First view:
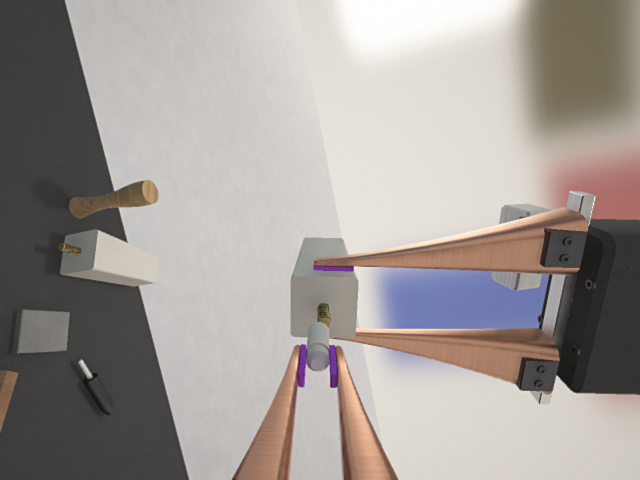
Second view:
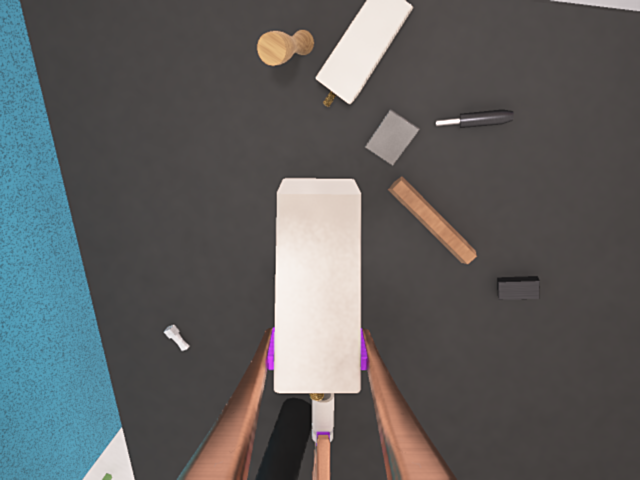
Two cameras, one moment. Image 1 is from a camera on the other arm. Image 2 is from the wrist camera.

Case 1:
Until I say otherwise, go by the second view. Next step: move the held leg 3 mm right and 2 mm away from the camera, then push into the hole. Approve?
Yes. It's already straight, so go ahead.
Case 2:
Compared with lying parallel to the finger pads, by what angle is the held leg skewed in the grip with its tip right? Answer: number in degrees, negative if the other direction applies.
0
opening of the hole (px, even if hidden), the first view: [318, 331]
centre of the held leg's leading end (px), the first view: [324, 324]
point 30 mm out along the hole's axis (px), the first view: [318, 300]
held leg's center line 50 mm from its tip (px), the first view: [323, 279]
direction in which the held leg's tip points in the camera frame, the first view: [-0.01, 0.27, -0.96]
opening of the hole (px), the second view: [323, 394]
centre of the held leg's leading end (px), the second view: [316, 396]
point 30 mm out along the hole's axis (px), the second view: [324, 332]
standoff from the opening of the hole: 1 mm
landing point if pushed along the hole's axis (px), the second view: [316, 398]
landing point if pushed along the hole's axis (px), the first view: [324, 325]
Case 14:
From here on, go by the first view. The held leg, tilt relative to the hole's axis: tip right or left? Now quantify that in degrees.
0°
